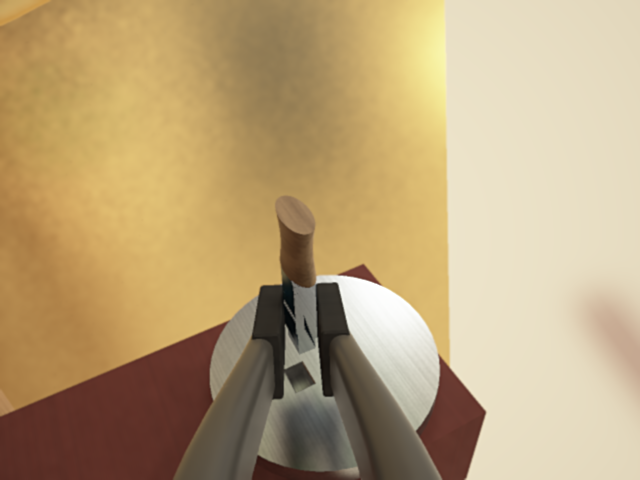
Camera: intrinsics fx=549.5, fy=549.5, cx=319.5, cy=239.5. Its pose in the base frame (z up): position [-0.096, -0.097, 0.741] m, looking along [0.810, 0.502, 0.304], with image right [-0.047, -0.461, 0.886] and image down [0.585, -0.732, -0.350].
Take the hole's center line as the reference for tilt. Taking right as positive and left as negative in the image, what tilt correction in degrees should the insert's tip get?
2.5°
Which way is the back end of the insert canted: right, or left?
It's canted right.
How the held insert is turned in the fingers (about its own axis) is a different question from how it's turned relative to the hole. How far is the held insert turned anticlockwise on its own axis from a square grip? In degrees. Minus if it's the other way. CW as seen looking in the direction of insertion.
23.1
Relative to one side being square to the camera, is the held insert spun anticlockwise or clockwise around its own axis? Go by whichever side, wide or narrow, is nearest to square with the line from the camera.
Anticlockwise
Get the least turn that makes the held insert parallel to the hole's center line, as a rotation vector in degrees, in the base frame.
[-1, -3, 0]
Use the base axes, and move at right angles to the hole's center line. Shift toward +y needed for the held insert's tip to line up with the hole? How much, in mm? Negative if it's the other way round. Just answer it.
0.7
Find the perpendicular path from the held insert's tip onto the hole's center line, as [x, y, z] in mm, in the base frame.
[0.2, 0.7, -2.1]
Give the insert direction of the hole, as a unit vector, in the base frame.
[0.98, -0.21, 0.00]
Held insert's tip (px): (301, 342)
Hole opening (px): (299, 376)
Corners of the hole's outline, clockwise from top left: (284, 370), (302, 362), (314, 383), (296, 392)
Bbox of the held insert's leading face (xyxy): [288, 330, 315, 354]
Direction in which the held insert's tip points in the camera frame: [0.01, 0.74, 0.67]
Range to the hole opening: 18.4 cm
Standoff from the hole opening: 18.3 mm
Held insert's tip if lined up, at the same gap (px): (294, 343)
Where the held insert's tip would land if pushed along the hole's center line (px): (306, 375)
